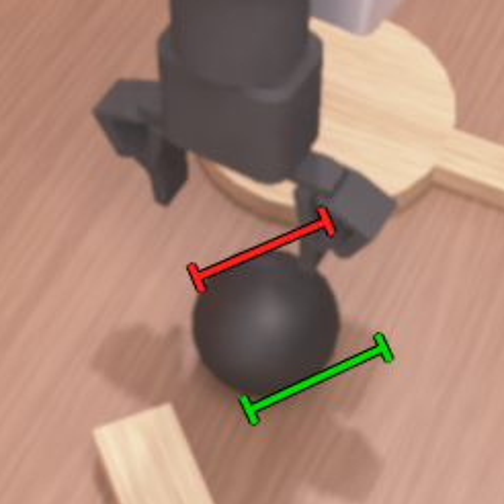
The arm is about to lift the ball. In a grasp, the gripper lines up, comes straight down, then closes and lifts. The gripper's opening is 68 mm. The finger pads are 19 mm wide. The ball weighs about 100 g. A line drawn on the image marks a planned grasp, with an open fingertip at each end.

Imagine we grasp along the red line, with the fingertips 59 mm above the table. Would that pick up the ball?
No
